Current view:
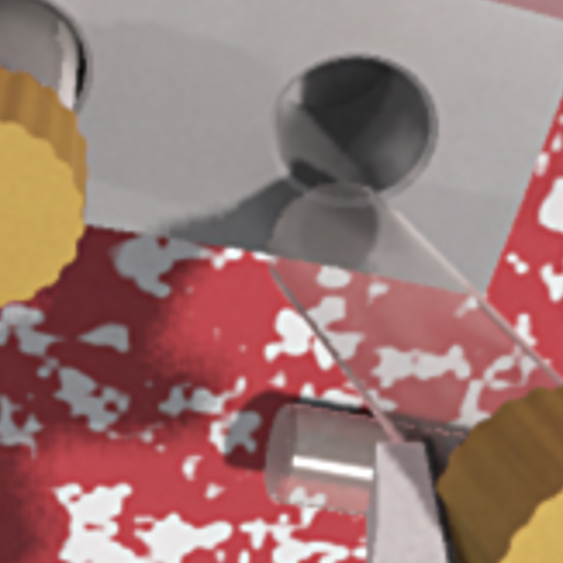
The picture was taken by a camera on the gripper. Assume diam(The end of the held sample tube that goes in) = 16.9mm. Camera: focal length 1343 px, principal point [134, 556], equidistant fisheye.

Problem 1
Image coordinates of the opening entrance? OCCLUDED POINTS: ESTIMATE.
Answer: [353, 132]
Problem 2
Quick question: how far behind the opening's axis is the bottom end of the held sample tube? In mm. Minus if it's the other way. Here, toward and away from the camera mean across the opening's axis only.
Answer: 11.4
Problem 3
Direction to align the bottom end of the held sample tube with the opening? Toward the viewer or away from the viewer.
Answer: Toward
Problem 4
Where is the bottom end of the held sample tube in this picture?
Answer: [329, 242]
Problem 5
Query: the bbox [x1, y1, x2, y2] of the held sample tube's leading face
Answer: [271, 185, 385, 296]
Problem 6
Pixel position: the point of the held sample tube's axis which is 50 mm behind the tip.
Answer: [523, 467]
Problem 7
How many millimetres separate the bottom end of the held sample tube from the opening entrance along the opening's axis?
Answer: 4.5 mm
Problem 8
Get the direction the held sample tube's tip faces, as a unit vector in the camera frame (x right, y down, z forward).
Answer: [-0.25, -0.60, 0.76]
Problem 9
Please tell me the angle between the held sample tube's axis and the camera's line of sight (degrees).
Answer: 34°
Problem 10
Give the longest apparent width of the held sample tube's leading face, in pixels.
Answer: 123 px
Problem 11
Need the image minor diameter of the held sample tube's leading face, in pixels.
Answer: 103 px
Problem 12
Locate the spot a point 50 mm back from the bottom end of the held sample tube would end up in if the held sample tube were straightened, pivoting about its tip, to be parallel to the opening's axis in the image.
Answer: [390, 512]
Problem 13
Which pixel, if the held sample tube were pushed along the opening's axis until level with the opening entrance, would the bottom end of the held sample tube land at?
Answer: [325, 224]
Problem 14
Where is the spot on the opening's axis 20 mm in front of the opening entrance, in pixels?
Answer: [378, 211]
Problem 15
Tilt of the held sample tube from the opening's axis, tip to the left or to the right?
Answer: Left
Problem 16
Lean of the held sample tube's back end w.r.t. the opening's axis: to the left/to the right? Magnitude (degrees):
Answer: Right, 15°
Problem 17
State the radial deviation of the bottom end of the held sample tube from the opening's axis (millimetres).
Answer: 13.1 mm
